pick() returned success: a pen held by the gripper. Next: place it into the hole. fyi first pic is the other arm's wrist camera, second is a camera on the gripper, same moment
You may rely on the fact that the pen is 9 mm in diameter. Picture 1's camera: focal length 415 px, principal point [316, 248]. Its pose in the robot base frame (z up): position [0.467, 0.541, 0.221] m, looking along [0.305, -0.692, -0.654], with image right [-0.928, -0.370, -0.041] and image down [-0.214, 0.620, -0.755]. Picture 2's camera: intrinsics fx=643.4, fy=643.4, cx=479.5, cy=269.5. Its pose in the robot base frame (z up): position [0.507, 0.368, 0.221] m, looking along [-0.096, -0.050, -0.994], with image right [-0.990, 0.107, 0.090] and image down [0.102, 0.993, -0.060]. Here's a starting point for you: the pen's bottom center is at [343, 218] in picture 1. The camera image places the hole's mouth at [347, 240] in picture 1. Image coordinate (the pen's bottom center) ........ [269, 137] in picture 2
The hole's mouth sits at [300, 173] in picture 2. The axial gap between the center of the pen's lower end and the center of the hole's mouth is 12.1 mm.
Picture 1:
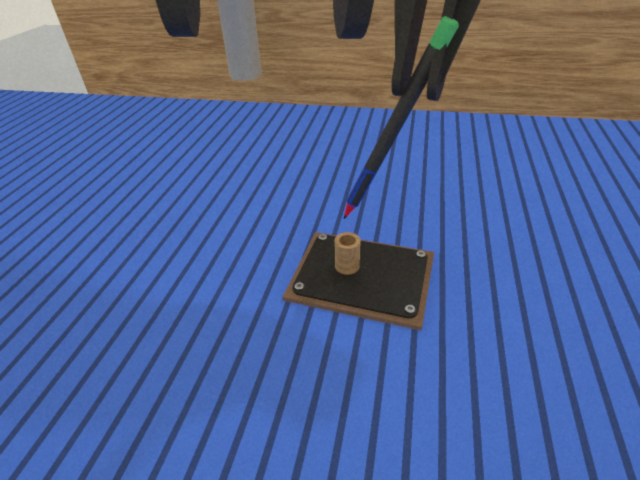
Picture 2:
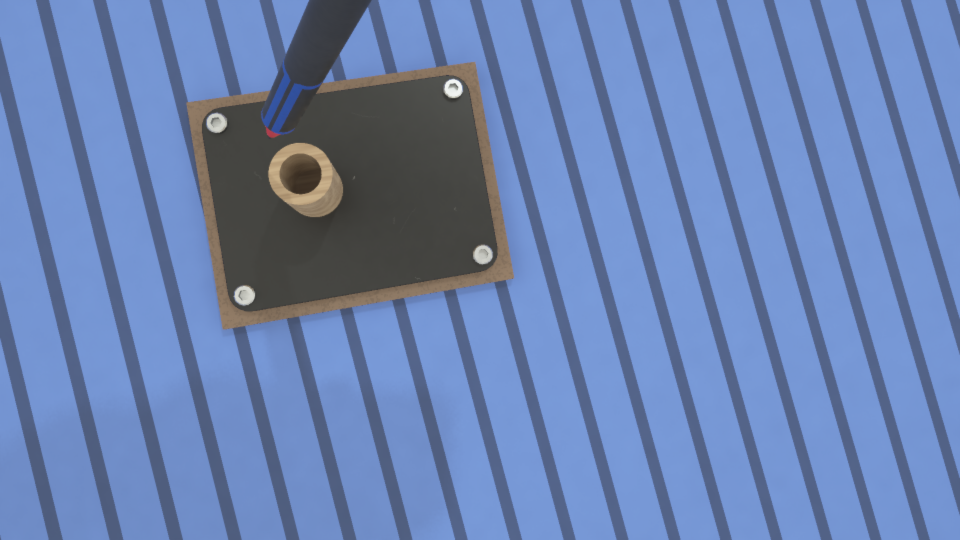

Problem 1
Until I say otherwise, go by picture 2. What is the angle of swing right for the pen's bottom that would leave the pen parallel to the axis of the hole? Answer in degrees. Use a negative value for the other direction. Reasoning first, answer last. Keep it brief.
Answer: Bottom at [269, 137]
50 mm back along its center line: [309, 58]
If it were straight, that would be at [209, 69]
The difference has a component of 95.3 px right
At about 5.13 px/mm, that's 95.3 / 5.13 = 18.6 mm
Its back end leans asin(18.6 / 50) = 22° that way, so its bottom points left
Answer: 22
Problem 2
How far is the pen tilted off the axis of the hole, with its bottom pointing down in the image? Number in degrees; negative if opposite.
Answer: 5
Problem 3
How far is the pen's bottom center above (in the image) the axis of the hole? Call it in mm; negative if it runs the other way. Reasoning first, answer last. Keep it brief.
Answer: Bottom at [269, 137], hole at [300, 173]
Gap along the axis ≈ 12.1 mm
Pushed straight in, it lands at [279, 148]
Its miss has a component of 25.0 px up in the image
Scale that way ≈ 3.39 px/mm
Offset = 25.0 / 3.39 = 7.4 mm
Answer: 7.4
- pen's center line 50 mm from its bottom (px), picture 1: [373, 163]
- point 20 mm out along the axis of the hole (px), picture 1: [347, 217]
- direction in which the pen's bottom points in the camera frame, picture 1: [-0.33, 0.65, 0.69]
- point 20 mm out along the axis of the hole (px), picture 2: [286, 157]
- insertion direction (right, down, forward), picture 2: [-0.09, 0.06, 0.99]
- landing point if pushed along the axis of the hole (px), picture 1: [343, 232]
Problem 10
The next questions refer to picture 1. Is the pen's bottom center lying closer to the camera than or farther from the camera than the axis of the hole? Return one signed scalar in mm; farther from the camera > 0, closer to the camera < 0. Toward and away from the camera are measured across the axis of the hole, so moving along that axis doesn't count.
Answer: 9.3
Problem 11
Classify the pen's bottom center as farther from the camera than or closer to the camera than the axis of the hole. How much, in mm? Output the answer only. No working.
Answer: farther, 9.3 mm
